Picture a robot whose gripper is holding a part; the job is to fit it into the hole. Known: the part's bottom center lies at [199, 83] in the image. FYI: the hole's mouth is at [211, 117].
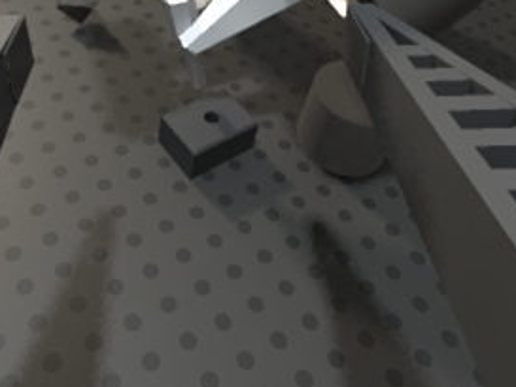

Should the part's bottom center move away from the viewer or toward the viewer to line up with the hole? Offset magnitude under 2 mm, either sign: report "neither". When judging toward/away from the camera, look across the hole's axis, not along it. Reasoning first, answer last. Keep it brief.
Bottom at [199, 83], hole at [211, 117]
Gap along the axis ≈ 7.3 mm
Pushed straight in, it lands at [196, 98]
Its miss has a component of 16.0 px away from the viewer
Scale that way ≈ 1.95 px/mm
Offset = 16.0 / 1.95 = 8.2 mm
Answer: Toward
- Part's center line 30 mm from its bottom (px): [181, 14]
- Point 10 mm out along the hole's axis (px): [215, 97]
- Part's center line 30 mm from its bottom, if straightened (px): [211, 17]
